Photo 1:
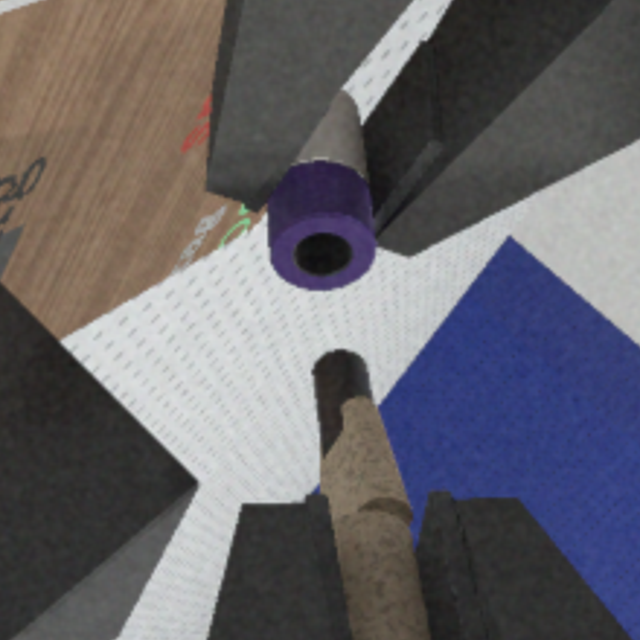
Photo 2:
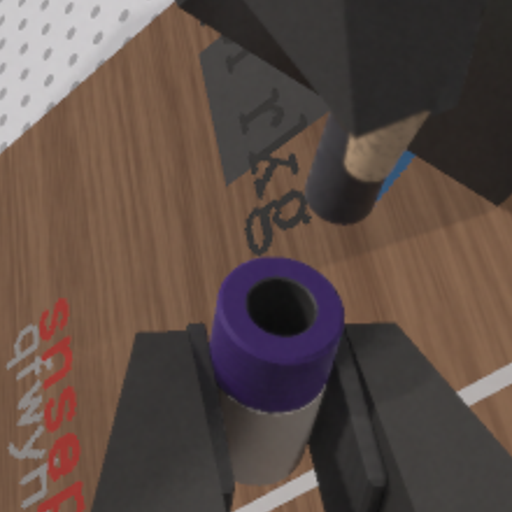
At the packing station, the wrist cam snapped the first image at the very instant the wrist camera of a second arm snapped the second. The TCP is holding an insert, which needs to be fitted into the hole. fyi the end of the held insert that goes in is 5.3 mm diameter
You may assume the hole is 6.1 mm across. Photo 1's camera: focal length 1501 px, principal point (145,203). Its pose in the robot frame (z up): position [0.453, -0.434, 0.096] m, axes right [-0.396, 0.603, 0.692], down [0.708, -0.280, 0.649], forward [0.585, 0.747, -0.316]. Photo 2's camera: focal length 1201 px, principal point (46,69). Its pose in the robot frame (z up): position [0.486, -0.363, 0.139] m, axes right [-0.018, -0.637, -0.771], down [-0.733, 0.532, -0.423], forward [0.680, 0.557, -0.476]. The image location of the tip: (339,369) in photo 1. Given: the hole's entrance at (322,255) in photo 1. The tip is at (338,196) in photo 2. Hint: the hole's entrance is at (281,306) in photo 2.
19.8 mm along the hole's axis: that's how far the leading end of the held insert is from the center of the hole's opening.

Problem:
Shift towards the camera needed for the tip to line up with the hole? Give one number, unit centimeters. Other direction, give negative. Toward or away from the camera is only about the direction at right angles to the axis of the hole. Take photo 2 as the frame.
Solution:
-0.26
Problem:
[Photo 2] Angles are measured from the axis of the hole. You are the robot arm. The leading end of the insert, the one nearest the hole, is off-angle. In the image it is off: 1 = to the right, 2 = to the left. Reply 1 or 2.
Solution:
2
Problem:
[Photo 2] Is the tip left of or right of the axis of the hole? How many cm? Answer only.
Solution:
Right, 0.23 cm
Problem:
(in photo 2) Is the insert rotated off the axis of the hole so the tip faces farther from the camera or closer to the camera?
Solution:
Farther
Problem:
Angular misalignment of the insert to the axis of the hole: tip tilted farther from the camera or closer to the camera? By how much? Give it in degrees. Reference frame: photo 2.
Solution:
Farther, 5 degrees
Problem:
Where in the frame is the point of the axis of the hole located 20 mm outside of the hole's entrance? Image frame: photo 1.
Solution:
(334,395)
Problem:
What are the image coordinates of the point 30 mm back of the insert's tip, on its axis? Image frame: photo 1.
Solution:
(377,621)
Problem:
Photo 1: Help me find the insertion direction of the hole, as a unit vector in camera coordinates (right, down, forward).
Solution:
[0.03, -0.65, 0.76]
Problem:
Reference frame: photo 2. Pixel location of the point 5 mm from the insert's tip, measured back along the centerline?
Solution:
(352,160)
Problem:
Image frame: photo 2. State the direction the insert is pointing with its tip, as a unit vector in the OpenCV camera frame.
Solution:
[-0.02, 0.62, 0.78]
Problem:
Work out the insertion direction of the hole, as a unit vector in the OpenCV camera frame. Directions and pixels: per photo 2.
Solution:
[0.00, 0.70, 0.71]
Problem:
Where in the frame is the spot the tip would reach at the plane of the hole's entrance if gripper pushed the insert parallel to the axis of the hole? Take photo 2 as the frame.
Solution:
(300,337)
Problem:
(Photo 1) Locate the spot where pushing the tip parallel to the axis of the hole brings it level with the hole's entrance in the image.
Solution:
(327,230)
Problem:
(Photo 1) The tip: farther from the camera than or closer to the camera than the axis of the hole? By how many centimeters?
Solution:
Closer, 0.34 cm
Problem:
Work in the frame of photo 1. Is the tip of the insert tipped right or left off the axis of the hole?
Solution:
Left
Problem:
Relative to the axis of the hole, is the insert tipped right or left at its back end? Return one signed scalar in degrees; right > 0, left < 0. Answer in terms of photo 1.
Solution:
+2
